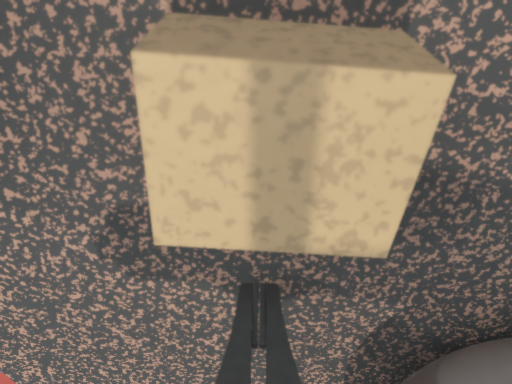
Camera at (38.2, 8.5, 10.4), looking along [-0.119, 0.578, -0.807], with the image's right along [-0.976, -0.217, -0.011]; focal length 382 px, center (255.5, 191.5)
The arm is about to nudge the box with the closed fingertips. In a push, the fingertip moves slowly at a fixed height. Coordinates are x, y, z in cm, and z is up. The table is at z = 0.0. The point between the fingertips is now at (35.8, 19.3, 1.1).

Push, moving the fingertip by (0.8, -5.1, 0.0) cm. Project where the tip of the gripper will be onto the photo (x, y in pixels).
(272, 167)

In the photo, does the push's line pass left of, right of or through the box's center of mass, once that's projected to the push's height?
Through it

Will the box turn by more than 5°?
No

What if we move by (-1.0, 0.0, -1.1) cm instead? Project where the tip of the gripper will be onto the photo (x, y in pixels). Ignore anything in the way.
(283, 267)

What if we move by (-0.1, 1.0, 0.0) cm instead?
(254, 302)

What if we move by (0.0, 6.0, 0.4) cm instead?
(229, 379)
